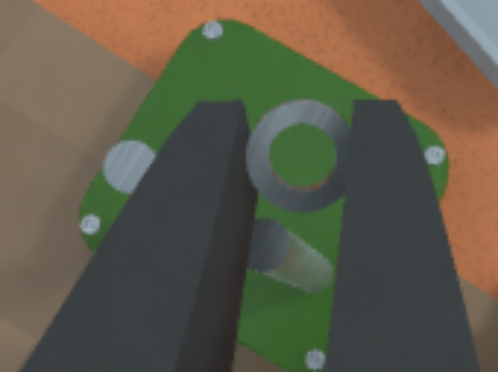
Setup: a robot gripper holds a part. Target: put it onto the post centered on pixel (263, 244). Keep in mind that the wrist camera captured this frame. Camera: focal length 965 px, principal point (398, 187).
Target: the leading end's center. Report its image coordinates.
(302, 153)
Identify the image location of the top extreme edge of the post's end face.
(263, 217)
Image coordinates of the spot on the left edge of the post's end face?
(236, 244)
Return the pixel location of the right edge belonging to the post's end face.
(290, 244)
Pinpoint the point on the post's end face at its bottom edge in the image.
(262, 271)
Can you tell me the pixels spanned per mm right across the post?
6.4
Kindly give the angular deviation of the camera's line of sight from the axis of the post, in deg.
12
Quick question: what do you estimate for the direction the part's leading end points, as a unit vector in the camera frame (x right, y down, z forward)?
[-0.09, -0.17, 0.98]
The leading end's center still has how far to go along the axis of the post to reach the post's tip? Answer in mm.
Hard to tell when looking along the axis: roughly 0 to 16 mm. A look from the side would help.
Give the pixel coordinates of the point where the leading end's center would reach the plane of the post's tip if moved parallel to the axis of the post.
(312, 167)
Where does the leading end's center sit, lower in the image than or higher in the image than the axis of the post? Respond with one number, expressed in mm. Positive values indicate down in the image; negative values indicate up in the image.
-12.2
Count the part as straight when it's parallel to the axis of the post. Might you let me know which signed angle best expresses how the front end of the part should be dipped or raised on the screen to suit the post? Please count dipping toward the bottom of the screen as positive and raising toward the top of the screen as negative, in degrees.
+19°
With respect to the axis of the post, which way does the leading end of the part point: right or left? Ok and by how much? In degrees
7 degrees left
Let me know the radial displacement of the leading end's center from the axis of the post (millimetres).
14.4
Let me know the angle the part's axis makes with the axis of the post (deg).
20
